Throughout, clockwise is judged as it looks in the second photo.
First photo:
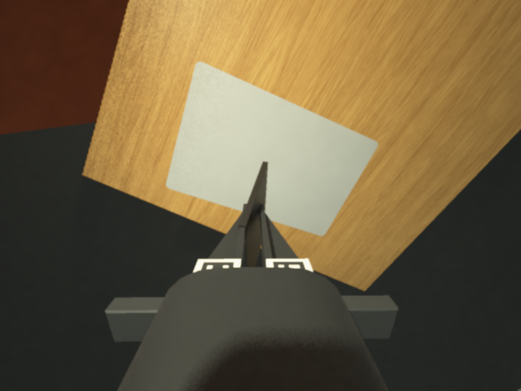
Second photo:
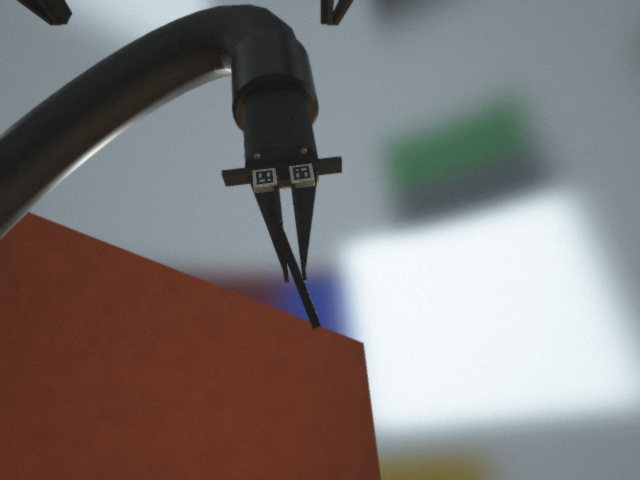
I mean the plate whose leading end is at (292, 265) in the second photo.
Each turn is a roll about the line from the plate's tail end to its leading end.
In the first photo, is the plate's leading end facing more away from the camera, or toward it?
Away
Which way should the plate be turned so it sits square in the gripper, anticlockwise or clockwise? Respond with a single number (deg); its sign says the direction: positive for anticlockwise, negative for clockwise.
-14
